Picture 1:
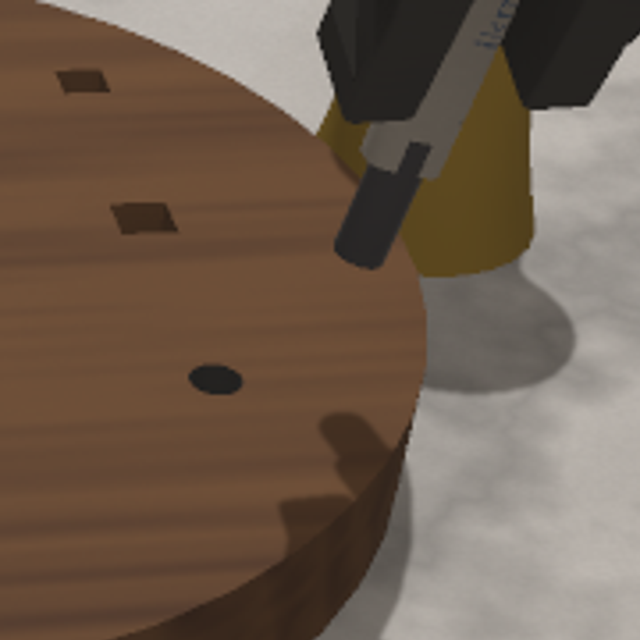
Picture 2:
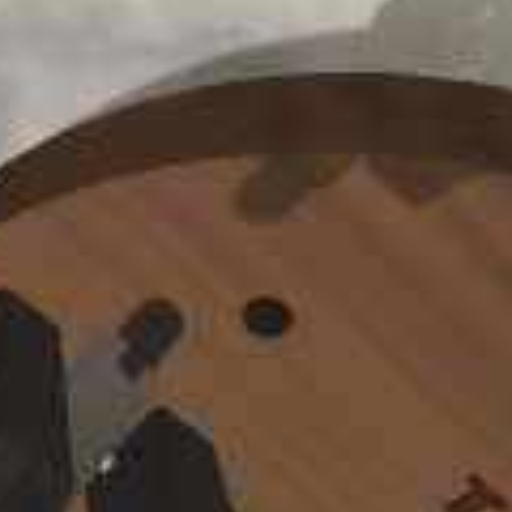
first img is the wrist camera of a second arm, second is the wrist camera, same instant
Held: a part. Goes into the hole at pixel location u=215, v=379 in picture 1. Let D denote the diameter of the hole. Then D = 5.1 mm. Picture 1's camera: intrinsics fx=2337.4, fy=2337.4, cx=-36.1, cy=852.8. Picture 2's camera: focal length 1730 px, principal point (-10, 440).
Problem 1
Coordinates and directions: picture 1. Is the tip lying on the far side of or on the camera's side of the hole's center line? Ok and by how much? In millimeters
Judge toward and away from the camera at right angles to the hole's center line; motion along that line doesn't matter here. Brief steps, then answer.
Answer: Picture 1: tip at (357, 255), hole at (215, 379)
Picture 2: tip at (159, 320), hole at (267, 317)
Let g be the gap along the axis, d the offset away from picture 1's camera, and s the offset to the right in picture 1
s ≈ 10.6 mm
In picture 1 it looks 12.5 mm out along the axis: 0.84 g + 0.54 d - 0.02 s = 12.5
In picture 2 it looks -9.2 mm across the axis (right is positive): -0.84 d - 0.55 s = -9.2
Solving: g = 12.6 mm, d = 4.0 mm
Answer: Far side, 4.0 mm

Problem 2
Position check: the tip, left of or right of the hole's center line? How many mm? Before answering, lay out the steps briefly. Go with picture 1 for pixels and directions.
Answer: Tip at (357, 255), hole at (215, 379)
Gap along the axis ≈ 12.5 mm
Pushed straight in, it lands at (333, 374)
Its miss has a component of 115.1 px right
Scale that way ≈ 10.87 px/mm
Offset = 115.1 / 10.87 = 10.6 mm
Answer: Right, 10.6 mm

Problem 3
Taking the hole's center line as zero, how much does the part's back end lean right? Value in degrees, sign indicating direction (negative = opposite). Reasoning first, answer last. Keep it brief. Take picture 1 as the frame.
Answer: Tip at (357, 255)
20 mm back along its center line: (451, 45)
If it were straight, that would be at (400, 41)
The difference has a component of 51.6 px right
At about 12.12 px/mm, that's 51.6 / 12.12 = 4.3 mm
Its back end leans asin(4.3 / 20) = 12° that way, so its tip points left
Answer: 12

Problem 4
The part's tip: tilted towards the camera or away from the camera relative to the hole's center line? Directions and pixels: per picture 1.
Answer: Towards
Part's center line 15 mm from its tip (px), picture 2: (94, 401)
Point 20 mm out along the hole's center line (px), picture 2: (233, 454)
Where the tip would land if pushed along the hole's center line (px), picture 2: (184, 240)

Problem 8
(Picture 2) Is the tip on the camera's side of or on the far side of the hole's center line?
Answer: Camera's side

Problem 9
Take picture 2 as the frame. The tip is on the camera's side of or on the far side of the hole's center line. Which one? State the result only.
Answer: Camera's side

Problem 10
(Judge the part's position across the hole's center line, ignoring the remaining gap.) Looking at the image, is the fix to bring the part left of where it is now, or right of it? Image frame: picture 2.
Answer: The fix is to bring it right.

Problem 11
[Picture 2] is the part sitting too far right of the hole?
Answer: no
